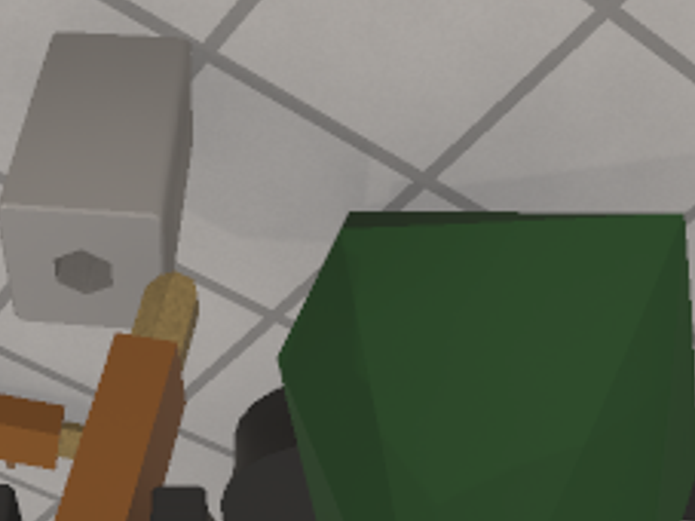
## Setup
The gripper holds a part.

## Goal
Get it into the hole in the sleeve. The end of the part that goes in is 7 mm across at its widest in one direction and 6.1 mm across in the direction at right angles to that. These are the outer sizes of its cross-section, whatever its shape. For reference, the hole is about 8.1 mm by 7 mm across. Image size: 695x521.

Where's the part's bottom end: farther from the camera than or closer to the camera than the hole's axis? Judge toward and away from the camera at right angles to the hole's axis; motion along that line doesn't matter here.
Closer
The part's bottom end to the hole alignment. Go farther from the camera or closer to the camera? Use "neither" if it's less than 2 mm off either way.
Farther
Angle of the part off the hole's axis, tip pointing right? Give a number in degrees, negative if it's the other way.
7
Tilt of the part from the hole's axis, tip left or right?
Right
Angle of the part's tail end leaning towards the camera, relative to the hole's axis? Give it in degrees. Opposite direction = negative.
-7
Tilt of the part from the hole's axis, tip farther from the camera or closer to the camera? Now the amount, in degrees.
Closer, 7 deg
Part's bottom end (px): (177, 283)
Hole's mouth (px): (83, 272)
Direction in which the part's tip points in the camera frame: [0.18, -0.70, 0.69]
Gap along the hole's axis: 4.2 mm
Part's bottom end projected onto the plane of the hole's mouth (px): (181, 257)
